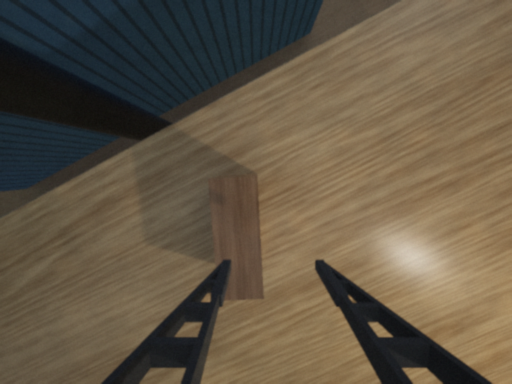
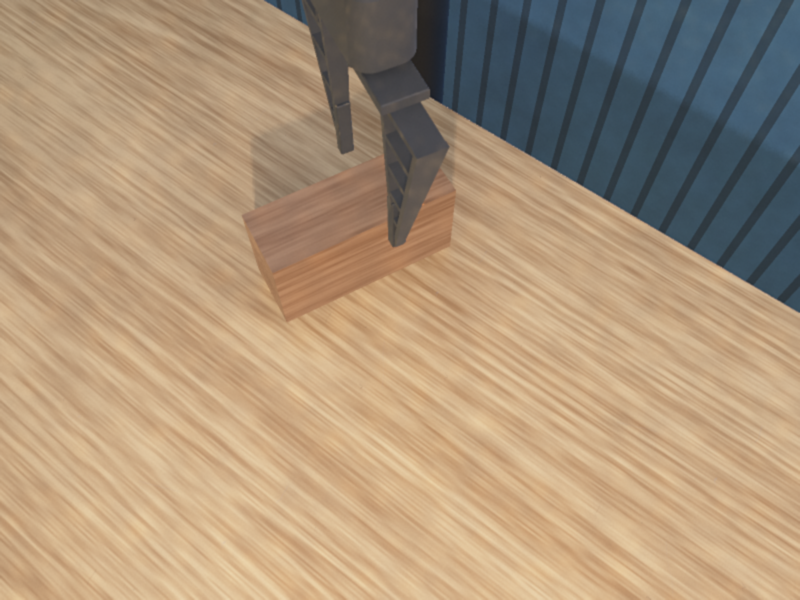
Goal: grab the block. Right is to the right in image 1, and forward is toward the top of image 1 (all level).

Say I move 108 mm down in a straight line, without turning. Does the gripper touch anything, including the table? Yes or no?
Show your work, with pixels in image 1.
Path of the gripper's tip: (273, 264) to (266, 222)
Height above the table: 116 mm to 9 mm
After 49 mm, a finger hits the block at (231, 243).
Answer: Yes
